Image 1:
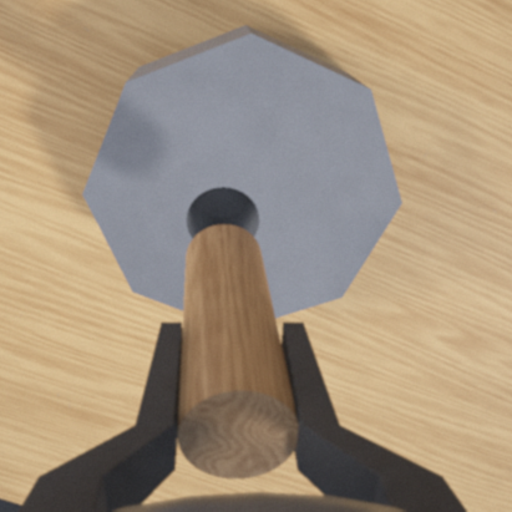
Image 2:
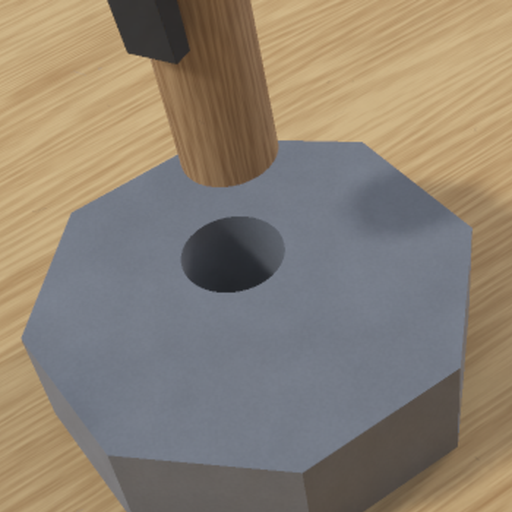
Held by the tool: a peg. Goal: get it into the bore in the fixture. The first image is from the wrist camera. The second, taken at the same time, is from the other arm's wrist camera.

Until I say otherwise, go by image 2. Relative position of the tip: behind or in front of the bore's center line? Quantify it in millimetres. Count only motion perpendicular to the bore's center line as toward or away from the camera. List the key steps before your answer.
Image 2: tip at x=229, y=152, bore at x=232, y=253
Image 1: tip at x=223, y=258, bore at x=222, y=220
Let g be the gap along the axis, d the offset away from image 2's camera, and s the offset to the right in image 2
s ≈ 3.5 mm
In image 2 it looks 20.8 mm out along the axis: 0.7 g + 0.71 d - 0.01 s = 20.8
In image 1 it looks -0.1 mm across the axis (right is positive): -0.79 d - 0.61 s = -0.1
Solving: g = 32.4 mm, d = -2.6 mm
Final answer: In front, 2.6 mm
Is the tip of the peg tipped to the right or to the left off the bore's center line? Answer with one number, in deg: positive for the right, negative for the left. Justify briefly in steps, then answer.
Tip at x=229, y=152
30 mm back along its center line: x=200, y=32
If it were straight, that would be at x=206, y=31
The difference has a component of 6.3 px to the left
At about 5.31 px/mm, that's 6.3 / 5.31 = 1.2 mm
Its rear end leans asin(1.2 / 30) = 2° that way, so its tip points to the right
Final answer: 2
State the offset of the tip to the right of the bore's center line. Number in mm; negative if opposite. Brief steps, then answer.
Tip at x=229, y=152, bore at x=232, y=253
Gap along the axis ≈ 32.3 mm
Pushed straight in, it lands at x=249, y=258
Its miss has a component of 15.2 px to the right
Scale that way ≈ 4.28 px/mm
Offset = 15.2 / 4.28 = 3.6 mm
Final answer: 3.6
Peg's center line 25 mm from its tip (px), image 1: x=228, y=315
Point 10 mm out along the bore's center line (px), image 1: x=223, y=234
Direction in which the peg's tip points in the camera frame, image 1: [-0.02, -0.38, 0.92]
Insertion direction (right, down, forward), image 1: [0.00, -0.36, 0.93]
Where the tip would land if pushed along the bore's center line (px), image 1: x=222, y=209
